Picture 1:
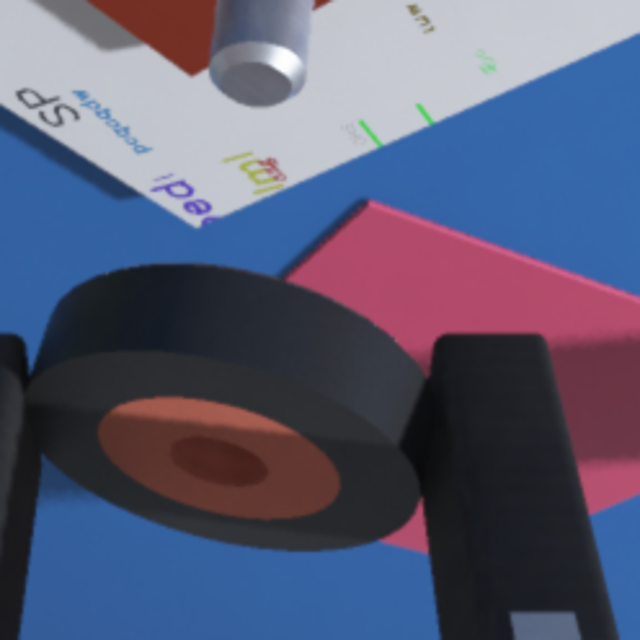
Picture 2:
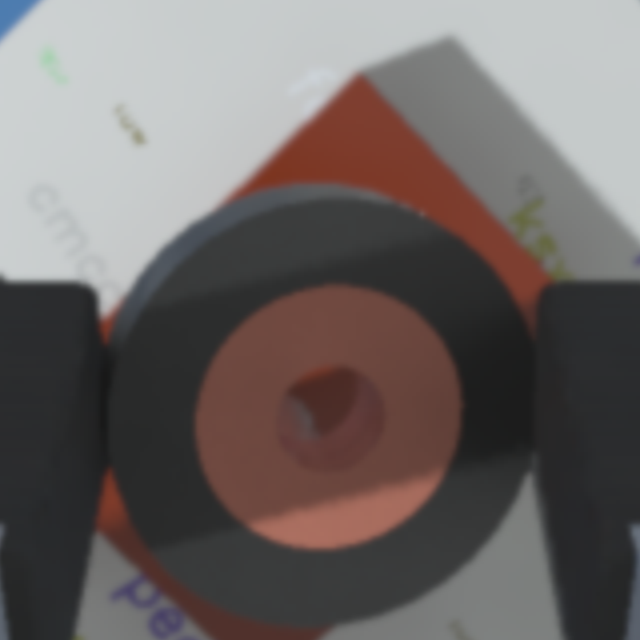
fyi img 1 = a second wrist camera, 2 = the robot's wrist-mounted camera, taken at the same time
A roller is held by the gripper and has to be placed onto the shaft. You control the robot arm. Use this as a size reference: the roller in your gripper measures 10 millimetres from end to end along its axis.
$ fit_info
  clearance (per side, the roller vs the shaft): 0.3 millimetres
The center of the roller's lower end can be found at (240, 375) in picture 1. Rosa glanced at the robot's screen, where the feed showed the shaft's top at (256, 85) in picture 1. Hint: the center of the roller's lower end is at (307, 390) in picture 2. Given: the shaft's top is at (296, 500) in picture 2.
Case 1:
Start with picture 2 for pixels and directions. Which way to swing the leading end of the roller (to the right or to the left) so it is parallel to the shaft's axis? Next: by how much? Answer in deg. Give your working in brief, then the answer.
Leading end at (307, 390)
10 mm back along its center line: (331, 419)
If it were straight, that would be at (316, 413)
The difference has a component of 14.6 px to the right
At about 11.0 px/mm, that's 14.6 / 11.0 = 1.3 mm
Its back end leans asin(1.3 / 10) = 7° that way, so its leading end points to the left
=> 7° right
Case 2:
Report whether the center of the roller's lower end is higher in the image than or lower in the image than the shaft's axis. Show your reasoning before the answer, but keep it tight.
Leading end at (307, 390), shaft at (296, 500)
Gap along the axis ≈ 22.7 mm
Pushed straight on, it lands at (289, 347)
Its miss has a component of 152.4 px toward the top of the picture
Scale that way ≈ 8.69 px/mm
Offset = 152.4 / 8.69 = 17.5 mm
=> Higher
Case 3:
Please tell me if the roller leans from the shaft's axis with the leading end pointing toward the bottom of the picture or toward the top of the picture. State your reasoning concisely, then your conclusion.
Leading end at (307, 390)
10 mm back along its center line: (331, 419)
If it were straight, that would be at (316, 413)
The difference has a component of 6.9 px toward the bottom of the picture
At about 10.79 px/mm, that's 6.9 / 10.79 = 0.6 mm
Its back end leans asin(0.6 / 10) = 3° that way, so its leading end points toward the top of the picture
=> Up
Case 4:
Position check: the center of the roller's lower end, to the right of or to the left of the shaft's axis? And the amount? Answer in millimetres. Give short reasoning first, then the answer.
Leading end at (307, 390), shaft at (296, 500)
Gap along the axis ≈ 22.7 mm
Pushed straight on, it lands at (289, 347)
Its miss has a component of 6.6 px to the left
Scale that way ≈ 8.89 px/mm
Offset = 6.6 / 8.89 = 0.7 mm
=> 0.7 mm left
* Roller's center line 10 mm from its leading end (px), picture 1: (218, 461)
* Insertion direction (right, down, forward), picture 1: [0.10, -0.92, 0.38]
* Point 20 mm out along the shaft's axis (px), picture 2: (312, 555)
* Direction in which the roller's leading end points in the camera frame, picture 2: [-0.23, -0.22, 0.95]
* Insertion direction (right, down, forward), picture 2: [-0.10, -0.16, 0.98]
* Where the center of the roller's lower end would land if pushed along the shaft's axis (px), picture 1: (260, 187)
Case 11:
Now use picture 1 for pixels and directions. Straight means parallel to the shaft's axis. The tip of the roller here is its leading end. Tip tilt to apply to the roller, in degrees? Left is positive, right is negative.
+8°
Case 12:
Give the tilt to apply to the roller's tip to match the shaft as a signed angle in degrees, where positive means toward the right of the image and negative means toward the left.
-8°
